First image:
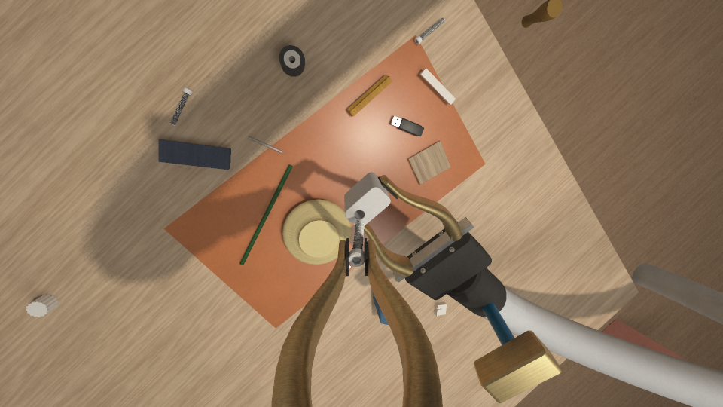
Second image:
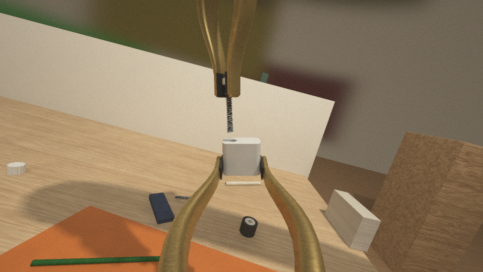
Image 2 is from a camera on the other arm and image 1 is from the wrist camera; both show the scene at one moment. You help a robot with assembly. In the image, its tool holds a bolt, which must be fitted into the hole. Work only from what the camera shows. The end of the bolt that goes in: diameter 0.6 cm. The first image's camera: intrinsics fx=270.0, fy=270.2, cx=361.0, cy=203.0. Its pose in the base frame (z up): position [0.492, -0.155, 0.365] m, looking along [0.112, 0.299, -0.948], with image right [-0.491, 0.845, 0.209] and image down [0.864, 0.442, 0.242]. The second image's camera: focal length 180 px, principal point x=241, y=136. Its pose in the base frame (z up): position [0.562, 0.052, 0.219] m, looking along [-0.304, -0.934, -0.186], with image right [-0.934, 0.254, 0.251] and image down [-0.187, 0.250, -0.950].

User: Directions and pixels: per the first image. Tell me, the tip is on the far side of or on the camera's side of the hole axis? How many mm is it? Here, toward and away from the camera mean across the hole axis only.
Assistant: far side, 2 mm
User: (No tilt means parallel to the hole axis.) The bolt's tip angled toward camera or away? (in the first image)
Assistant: away
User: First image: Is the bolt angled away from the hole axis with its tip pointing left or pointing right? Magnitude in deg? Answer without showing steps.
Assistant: right, 6 deg
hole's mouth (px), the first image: x=359, y=214
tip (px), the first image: x=360, y=222
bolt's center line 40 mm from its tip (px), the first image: x=356, y=255
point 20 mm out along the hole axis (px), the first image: x=361, y=230
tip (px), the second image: x=230, y=132
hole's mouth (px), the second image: x=232, y=140
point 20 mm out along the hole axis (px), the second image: x=232, y=117
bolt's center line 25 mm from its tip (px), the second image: x=229, y=102
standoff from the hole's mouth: 7 mm
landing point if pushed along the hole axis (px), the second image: x=230, y=140
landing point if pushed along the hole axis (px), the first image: x=359, y=217
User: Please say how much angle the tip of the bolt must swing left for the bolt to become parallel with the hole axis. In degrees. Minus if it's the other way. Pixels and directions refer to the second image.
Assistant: 2
